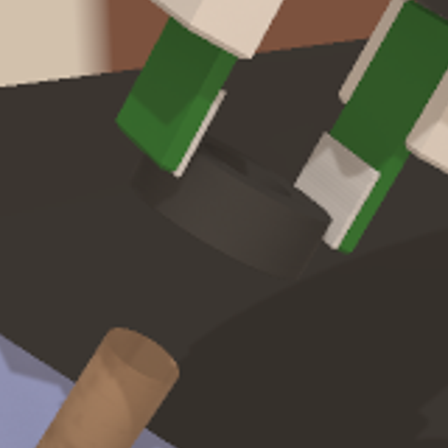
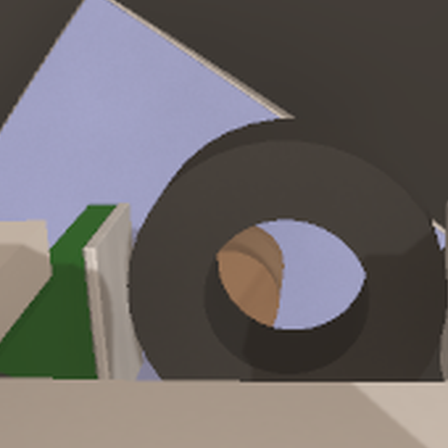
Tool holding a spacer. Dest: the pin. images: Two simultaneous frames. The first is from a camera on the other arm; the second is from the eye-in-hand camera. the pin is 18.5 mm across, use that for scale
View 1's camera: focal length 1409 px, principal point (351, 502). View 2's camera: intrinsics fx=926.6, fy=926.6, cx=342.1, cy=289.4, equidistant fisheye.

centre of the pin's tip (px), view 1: (143, 354)
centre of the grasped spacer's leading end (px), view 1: (214, 229)
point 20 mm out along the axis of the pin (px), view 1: (188, 285)
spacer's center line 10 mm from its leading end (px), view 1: (239, 185)
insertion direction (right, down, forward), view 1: [-0.56, 0.72, 0.42]
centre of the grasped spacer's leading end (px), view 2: (292, 261)
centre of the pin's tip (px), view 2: (228, 301)
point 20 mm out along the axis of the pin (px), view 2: (217, 329)
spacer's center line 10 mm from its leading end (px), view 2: (287, 289)
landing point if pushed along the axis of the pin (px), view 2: (295, 219)
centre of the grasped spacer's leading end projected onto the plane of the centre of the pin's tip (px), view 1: (116, 381)
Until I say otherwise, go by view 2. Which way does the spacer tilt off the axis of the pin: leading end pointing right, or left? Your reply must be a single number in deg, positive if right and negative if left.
+2
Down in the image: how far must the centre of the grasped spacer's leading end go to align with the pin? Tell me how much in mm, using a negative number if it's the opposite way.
+14.8
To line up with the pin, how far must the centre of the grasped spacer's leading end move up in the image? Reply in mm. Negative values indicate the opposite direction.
-14.8
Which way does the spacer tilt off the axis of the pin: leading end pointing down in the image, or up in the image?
up
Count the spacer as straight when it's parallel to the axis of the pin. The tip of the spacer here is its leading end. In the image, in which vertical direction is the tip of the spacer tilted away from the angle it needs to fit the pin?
Up
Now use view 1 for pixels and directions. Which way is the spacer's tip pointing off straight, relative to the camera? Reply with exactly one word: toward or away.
toward
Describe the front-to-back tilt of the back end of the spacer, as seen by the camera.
Leaning away from the camera
